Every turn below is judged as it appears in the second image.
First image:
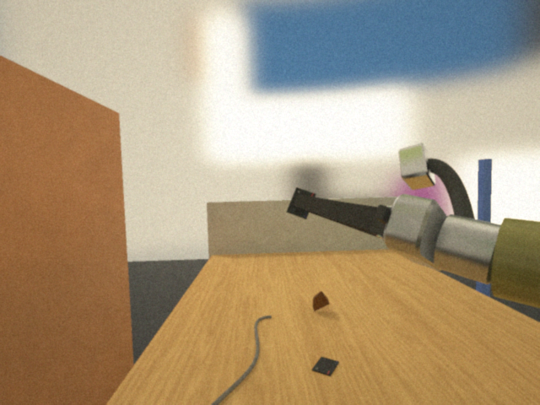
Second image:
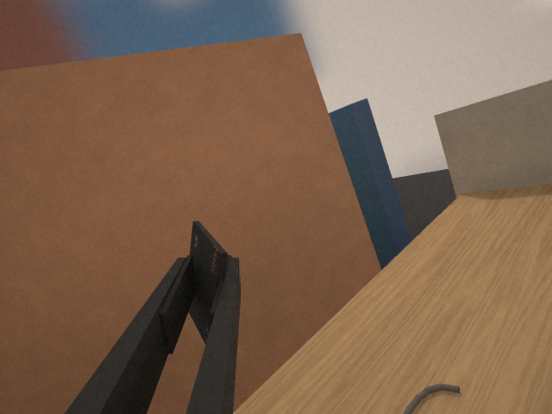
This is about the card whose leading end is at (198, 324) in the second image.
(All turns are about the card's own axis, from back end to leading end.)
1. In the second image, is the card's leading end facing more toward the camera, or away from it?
away

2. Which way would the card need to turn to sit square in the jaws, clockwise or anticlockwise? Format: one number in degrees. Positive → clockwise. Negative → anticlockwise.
31.9

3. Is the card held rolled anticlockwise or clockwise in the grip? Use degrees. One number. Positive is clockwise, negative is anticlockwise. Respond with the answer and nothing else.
-31.9
